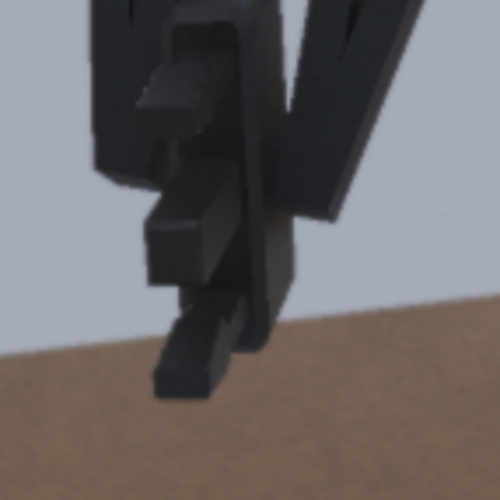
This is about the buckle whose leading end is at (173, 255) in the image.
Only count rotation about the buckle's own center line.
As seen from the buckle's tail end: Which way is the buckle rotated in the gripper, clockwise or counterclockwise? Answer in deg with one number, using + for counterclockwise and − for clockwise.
-12
